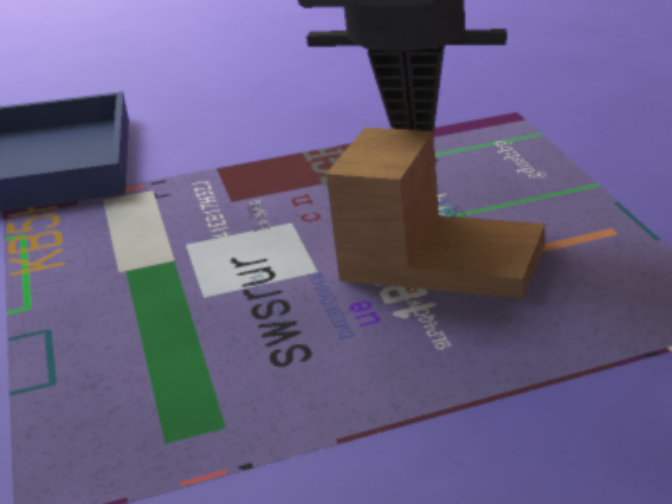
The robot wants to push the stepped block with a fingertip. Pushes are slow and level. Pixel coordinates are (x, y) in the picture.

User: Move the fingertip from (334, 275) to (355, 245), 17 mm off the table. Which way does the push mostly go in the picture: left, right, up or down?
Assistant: up

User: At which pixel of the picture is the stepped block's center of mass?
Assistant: (407, 216)

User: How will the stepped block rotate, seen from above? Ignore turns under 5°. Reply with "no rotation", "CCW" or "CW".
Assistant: CW
